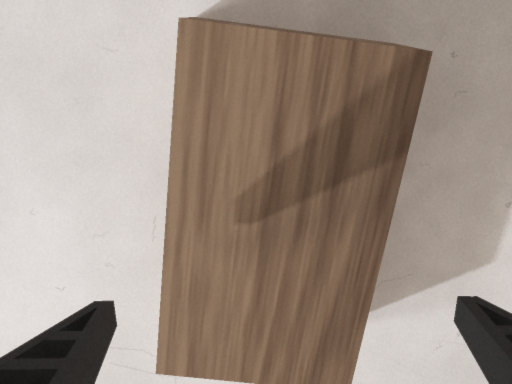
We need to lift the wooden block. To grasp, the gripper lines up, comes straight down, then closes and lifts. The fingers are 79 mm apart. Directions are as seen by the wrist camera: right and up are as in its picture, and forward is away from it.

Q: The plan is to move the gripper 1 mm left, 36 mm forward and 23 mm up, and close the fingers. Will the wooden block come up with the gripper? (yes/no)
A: yes

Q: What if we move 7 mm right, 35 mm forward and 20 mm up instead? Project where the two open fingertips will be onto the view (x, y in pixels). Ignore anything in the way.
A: [171, 220] and [429, 216]
